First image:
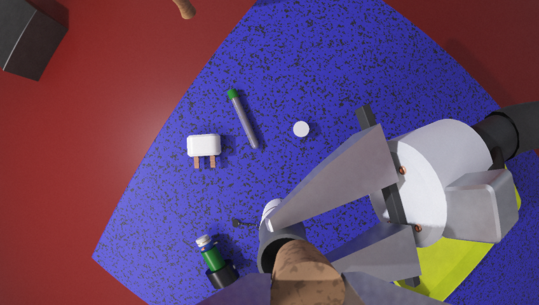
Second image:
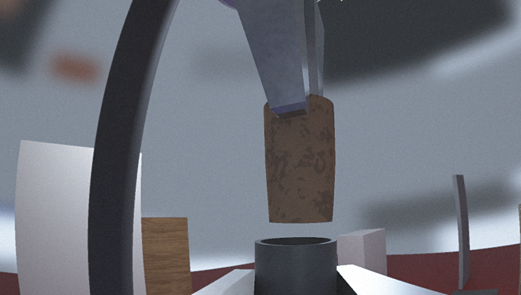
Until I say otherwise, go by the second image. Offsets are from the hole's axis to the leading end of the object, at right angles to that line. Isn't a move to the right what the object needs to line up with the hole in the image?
No
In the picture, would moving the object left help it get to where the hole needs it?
Yes
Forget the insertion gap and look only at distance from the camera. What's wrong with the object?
Too close to the camera.
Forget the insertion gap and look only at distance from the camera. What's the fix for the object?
Move it away from the camera.
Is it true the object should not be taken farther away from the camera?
No
